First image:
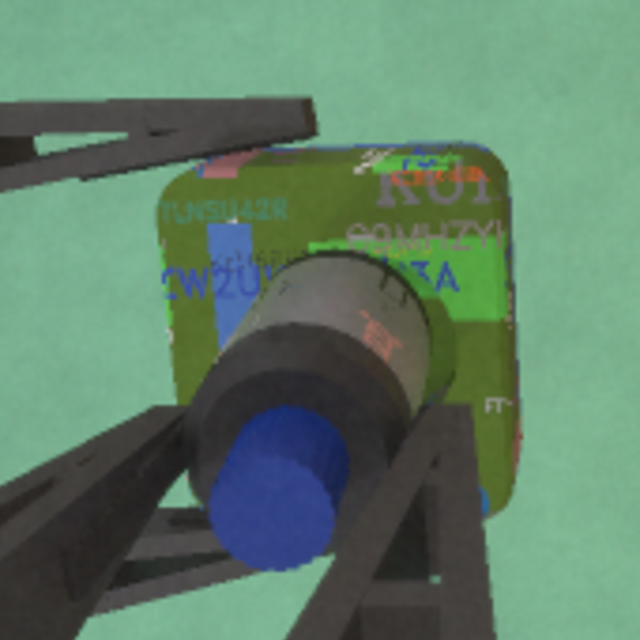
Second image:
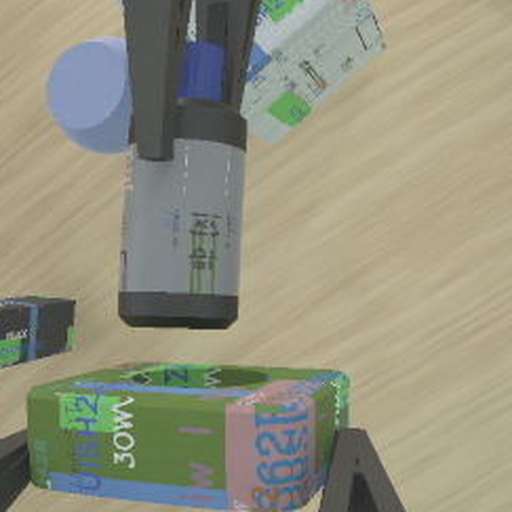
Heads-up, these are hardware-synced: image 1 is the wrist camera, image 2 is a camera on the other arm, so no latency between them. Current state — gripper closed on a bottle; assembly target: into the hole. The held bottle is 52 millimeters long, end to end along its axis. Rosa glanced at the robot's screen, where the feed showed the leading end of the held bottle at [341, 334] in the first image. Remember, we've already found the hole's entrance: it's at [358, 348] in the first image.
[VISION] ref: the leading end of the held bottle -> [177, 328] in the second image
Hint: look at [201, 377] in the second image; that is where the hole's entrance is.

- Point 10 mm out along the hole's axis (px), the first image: [343, 373]
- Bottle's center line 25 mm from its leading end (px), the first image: [313, 405]
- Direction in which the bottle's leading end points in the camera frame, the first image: [-0.08, -0.24, 0.97]
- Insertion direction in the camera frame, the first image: [-0.01, -0.24, 0.97]
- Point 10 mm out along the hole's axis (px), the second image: [200, 321]
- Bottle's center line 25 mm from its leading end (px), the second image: [183, 191]
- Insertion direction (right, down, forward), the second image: [-0.02, 1.00, 0.09]
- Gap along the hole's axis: 8.8 mm
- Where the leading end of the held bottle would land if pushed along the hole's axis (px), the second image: [177, 375]
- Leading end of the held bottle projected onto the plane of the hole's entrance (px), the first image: [355, 314]

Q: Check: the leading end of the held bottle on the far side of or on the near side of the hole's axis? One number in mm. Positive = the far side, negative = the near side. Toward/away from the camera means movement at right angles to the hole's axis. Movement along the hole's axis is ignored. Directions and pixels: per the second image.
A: +1.7

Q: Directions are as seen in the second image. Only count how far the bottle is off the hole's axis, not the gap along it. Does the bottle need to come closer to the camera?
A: Yes.

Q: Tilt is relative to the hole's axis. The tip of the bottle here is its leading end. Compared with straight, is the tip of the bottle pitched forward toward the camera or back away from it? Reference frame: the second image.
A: The tip is pitched forward toward the camera.

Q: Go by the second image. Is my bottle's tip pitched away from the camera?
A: No.

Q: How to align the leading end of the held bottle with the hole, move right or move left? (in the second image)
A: Right

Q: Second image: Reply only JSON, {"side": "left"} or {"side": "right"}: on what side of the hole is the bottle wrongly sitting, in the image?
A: {"side": "left"}

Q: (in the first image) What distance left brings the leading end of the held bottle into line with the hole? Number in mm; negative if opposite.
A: -0.2
